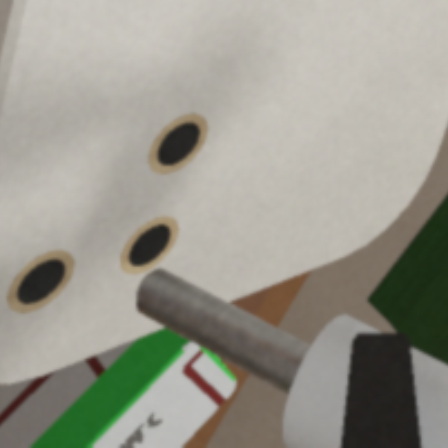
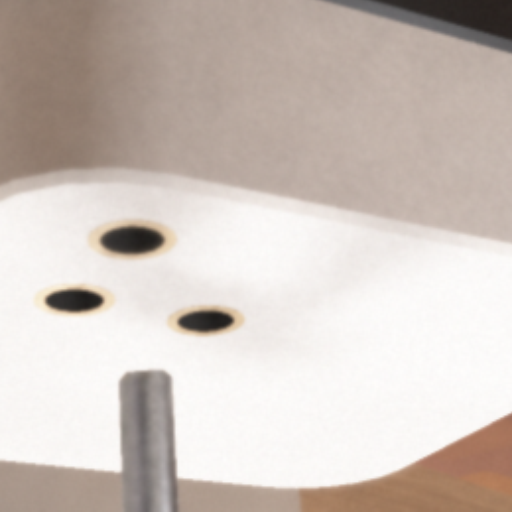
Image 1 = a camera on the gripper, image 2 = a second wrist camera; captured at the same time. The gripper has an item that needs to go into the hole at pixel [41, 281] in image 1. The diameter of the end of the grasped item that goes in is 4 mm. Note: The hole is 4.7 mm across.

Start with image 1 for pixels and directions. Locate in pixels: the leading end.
(146, 287)
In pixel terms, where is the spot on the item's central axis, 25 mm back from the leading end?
(395, 421)
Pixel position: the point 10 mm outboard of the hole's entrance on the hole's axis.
(99, 361)
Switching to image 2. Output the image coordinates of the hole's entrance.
(132, 240)
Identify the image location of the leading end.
(145, 370)
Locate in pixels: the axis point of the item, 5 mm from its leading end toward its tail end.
(148, 442)
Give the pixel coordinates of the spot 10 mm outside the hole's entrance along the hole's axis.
(131, 374)
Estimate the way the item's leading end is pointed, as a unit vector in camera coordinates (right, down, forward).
[-0.06, -0.96, 0.28]
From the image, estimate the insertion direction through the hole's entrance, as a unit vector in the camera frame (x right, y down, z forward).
[-0.04, -0.82, 0.57]
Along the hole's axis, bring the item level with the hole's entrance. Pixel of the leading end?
(144, 276)
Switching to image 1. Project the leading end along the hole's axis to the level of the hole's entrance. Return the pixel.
(102, 233)
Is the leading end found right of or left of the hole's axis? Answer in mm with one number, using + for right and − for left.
6.4
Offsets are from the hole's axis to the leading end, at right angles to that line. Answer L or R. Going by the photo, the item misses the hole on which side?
R
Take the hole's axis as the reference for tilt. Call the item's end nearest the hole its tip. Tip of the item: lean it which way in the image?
Right
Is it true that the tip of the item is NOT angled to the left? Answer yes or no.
no
